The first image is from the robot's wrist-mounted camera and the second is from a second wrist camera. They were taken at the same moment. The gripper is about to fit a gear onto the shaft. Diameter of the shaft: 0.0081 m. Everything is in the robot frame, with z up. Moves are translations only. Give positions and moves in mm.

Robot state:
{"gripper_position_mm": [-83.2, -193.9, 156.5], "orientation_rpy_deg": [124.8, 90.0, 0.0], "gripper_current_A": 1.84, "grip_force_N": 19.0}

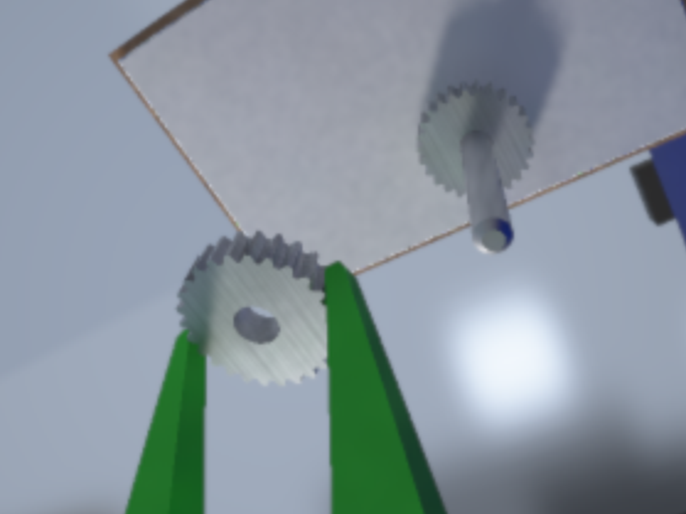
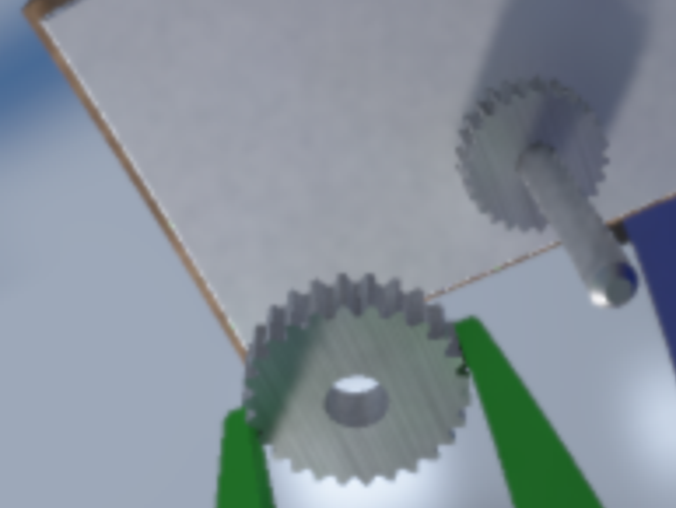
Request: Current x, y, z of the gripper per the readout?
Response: [-83.2, -193.9, 156.5]
